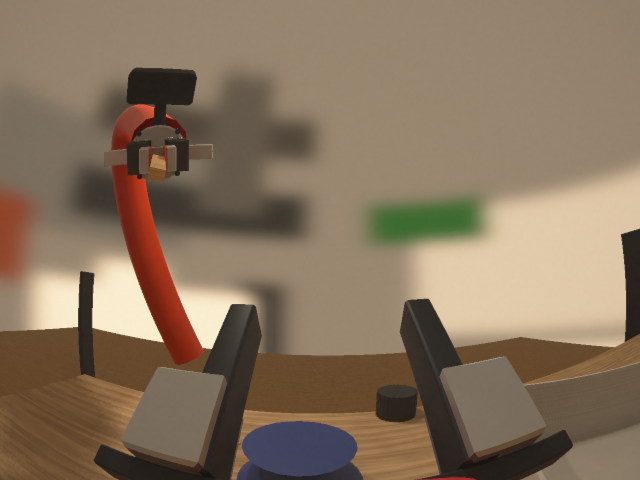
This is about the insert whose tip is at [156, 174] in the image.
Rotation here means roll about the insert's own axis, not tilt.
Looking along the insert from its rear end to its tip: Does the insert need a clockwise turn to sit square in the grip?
Yes

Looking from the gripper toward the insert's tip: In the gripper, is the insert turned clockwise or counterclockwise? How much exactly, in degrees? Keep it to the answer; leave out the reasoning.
Counterclockwise, 16°

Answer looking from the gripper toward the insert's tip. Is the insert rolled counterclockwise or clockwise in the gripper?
Counterclockwise
